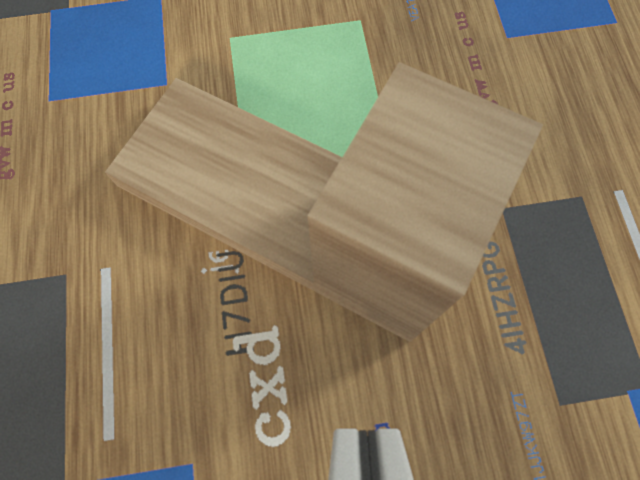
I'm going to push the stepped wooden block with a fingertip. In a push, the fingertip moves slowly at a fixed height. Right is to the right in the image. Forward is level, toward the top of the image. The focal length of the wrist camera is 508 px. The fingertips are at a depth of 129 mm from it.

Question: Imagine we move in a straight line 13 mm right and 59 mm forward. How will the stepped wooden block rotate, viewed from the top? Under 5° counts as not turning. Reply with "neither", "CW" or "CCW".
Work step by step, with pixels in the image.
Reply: The push goes from (365, 448) to (403, 232).
In the image, it goes mostly up.
The center of mass is at (353, 210). Projected to the push's height, it's at (355, 197).
The push's line passes right of the center of mass.
Pushing up, right of the center of mass, turns it counterclockwise.
Answer: CCW

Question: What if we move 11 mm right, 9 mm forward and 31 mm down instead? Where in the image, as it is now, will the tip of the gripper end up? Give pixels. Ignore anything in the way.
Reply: (391, 413)

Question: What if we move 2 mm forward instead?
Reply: (365, 442)

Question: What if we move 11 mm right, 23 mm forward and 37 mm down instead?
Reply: (389, 368)
